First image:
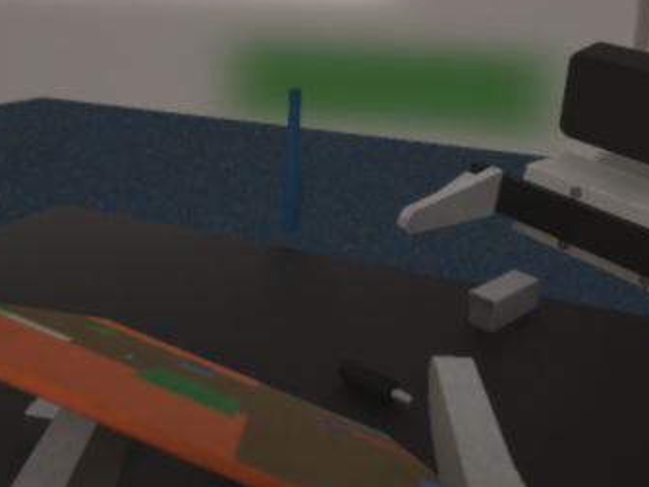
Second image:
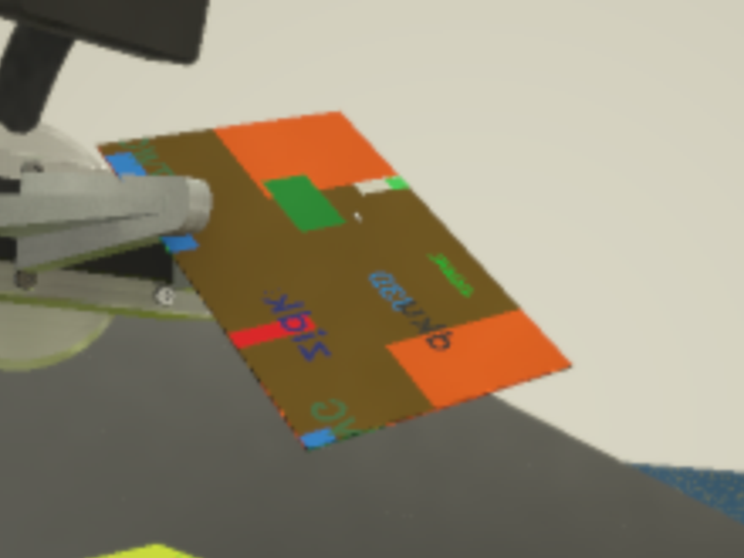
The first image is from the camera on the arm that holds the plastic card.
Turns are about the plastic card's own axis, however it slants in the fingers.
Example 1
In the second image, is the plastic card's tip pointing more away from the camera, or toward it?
toward

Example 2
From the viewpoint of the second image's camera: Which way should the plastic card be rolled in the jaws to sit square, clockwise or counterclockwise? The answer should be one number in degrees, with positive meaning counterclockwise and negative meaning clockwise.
-20

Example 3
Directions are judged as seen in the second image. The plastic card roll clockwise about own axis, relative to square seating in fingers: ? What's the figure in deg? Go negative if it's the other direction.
-20
